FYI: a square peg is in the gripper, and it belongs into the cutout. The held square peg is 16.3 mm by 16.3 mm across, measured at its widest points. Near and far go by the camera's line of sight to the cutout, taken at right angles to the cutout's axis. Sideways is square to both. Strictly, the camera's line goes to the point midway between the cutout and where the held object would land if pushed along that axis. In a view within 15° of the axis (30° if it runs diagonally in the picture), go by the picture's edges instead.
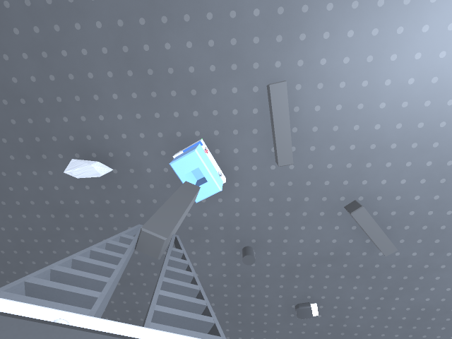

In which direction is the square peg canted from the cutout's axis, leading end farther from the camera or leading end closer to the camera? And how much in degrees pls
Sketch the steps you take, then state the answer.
Leading end at (190, 190)
50 mm back along its center line: (172, 214)
If it were straight, that would be at (177, 219)
The difference has a component of 3.2 px closer to the camera
At about 1.08 px/mm, that's 3.2 / 1.08 = 3.0 mm
Its tail end leans asin(3.0 / 50) = 3° that way, so its leading end points farther from the camera
Final answer: Farther, 3 degrees

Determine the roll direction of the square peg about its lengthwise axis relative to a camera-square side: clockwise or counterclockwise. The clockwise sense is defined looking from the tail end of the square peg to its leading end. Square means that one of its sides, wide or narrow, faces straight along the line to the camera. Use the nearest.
Counterclockwise

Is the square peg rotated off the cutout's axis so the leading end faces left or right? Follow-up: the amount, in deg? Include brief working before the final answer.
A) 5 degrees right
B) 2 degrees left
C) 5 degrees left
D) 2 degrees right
Leading end at (190, 190)
50 mm back along its center line: (172, 214)
If it were straight, that would be at (177, 219)
The difference has a component of 6.1 px left
At about 1.31 px/mm, that's 6.1 / 1.31 = 4.7 mm
Its tail end leans asin(4.7 / 50) = 5° that way, so its leading end points right
Final answer: A

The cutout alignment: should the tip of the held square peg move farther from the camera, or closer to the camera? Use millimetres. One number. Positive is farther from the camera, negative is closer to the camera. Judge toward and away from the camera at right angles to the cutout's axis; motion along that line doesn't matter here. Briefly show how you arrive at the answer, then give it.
Leading end at (190, 190), cutout at (195, 178)
Gap along the axis ≈ 11.8 mm
Pushed straight in, it lands at (193, 185)
Its miss has a component of 7.6 px farther from the camera
Scale that way ≈ 0.84 px/mm
Offset = 7.6 / 0.84 = 9.0 mm
Final answer: -9.0
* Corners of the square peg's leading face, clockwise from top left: (186, 181), (199, 187), (194, 199), (181, 193)
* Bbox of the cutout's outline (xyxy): [183, 167, 207, 189]
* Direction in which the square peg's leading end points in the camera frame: [0.11, -0.26, 0.96]
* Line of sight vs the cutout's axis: 26 degrees
